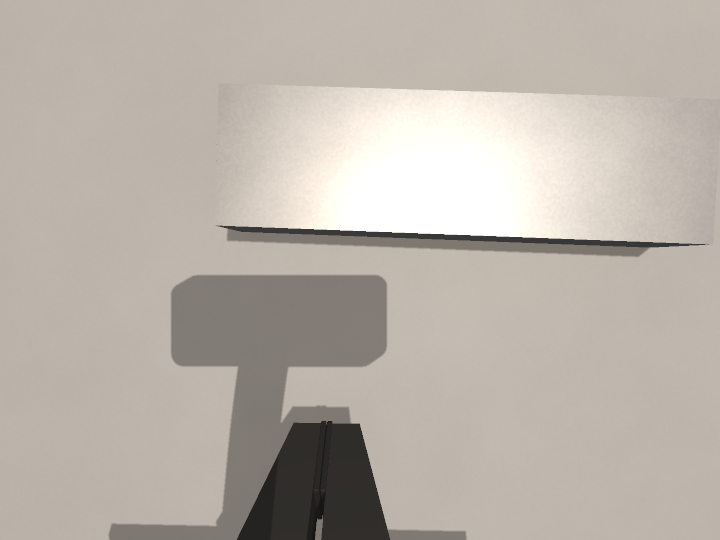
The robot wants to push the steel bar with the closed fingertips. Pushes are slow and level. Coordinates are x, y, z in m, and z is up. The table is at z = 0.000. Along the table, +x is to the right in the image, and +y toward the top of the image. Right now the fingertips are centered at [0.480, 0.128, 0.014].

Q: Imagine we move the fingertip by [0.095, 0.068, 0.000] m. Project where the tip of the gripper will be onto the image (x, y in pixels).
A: [695, 177]

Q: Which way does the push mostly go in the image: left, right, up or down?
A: right

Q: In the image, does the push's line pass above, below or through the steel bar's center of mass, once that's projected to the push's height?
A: Below it

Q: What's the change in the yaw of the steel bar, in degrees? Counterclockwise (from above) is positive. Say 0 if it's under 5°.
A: 16
